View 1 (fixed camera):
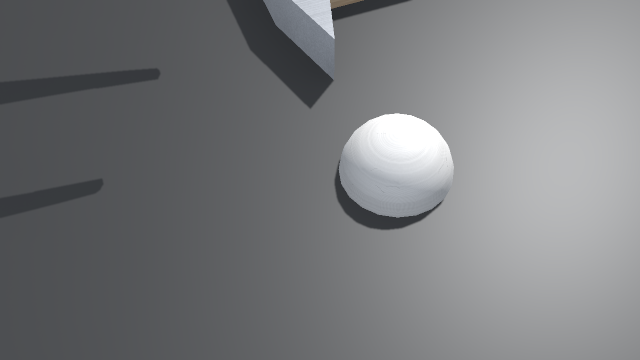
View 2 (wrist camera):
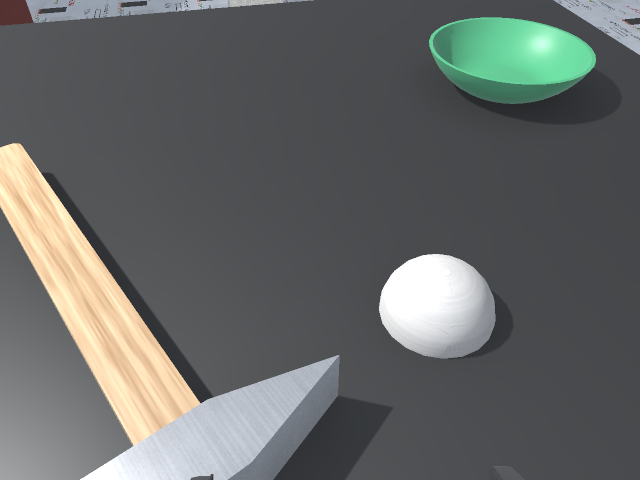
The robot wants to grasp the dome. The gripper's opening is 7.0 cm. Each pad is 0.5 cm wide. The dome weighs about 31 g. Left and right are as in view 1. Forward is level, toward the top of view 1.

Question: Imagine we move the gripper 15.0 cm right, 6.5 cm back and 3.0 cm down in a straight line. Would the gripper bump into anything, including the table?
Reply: No.
